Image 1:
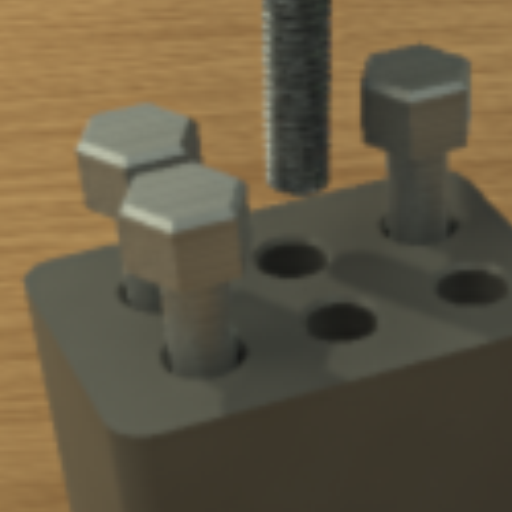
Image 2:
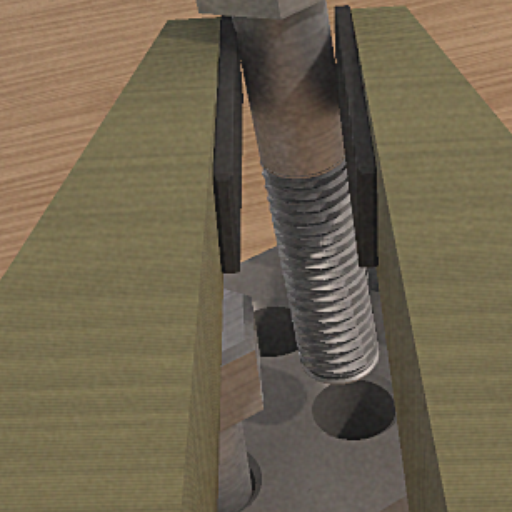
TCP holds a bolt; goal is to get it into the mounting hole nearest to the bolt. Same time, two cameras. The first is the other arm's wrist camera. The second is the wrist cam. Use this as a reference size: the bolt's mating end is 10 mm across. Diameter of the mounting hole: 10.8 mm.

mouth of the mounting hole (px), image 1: (292, 256)
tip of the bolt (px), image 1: (298, 181)
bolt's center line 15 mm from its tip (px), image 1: (297, 84)
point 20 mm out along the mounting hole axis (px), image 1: (282, 132)
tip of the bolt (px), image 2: (339, 357)
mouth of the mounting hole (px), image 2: (353, 403)
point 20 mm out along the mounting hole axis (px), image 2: (342, 282)
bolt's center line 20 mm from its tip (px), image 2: (317, 228)
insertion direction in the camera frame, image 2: [0.13, 0.86, 0.50]
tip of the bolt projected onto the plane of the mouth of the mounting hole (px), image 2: (345, 422)
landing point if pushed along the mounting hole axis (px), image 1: (302, 246)

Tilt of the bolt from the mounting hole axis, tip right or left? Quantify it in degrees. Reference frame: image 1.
4° left

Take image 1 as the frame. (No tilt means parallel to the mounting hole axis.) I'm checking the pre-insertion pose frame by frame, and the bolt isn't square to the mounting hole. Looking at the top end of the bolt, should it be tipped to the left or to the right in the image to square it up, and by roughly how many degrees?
To the left, about 4°

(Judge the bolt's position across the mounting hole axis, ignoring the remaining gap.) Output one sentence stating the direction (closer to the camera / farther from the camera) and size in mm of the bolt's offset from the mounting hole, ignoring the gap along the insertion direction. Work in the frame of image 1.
The bolt is 2.8 mm farther from the camera.

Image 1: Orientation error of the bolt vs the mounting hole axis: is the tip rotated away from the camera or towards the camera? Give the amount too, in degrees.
0°

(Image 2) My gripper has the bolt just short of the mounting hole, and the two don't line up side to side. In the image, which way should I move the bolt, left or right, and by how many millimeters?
Right, 1.1 mm
